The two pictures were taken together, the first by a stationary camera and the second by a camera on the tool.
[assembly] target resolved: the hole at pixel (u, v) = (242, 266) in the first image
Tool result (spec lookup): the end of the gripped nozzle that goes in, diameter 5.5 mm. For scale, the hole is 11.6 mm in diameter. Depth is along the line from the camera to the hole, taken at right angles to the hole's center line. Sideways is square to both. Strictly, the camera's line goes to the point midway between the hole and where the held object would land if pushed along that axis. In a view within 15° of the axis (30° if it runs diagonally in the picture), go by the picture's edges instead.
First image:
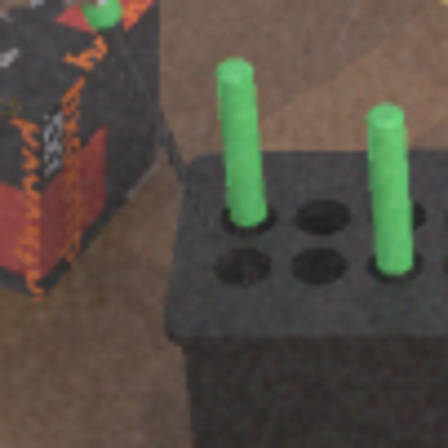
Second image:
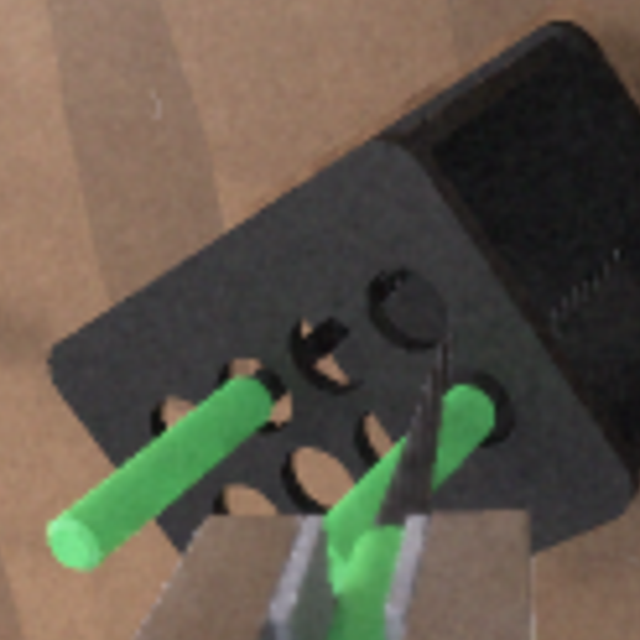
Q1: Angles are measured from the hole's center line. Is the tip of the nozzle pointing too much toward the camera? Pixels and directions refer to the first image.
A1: Yes
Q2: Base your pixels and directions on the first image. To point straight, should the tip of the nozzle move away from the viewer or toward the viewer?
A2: away
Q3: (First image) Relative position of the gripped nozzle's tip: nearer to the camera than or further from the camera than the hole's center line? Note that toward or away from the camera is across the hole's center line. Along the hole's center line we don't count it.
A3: Further
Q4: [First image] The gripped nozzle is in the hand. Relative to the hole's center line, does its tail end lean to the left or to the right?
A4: Left
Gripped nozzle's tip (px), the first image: [213, 236]
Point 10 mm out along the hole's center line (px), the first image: [238, 227]
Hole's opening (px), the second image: [406, 310]
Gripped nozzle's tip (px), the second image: [449, 337]
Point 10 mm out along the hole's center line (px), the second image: [366, 345]
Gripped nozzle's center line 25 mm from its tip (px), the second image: [425, 429]
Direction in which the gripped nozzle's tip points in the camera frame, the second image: [-0.03, -0.38, 0.92]
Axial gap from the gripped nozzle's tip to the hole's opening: 3.5 mm
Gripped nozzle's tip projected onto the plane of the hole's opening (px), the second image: [462, 325]
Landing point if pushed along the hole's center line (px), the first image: [214, 250]
